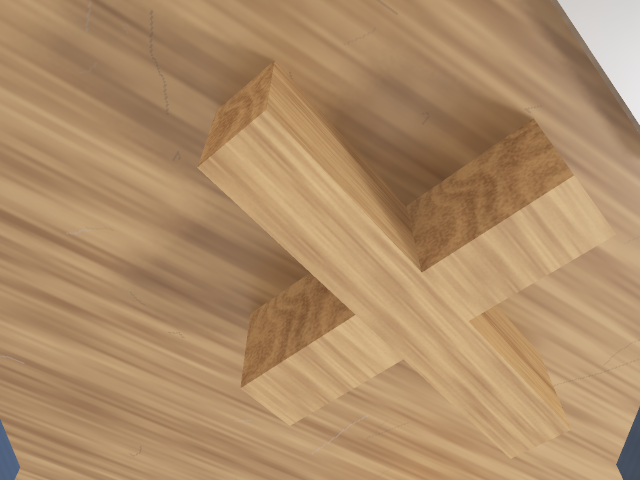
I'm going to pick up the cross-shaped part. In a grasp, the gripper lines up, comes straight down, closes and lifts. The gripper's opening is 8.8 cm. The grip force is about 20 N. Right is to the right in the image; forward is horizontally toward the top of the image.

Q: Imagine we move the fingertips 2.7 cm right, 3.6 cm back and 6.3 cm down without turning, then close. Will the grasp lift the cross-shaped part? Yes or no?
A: No

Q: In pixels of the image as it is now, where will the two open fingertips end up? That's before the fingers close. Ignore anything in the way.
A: (251, 322) and (595, 321)

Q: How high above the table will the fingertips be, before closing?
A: 3.5 cm

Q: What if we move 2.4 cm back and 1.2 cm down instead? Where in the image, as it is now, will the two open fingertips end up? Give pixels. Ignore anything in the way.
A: (70, 461) and (565, 458)

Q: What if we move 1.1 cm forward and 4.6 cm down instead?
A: (86, 193) and (548, 191)
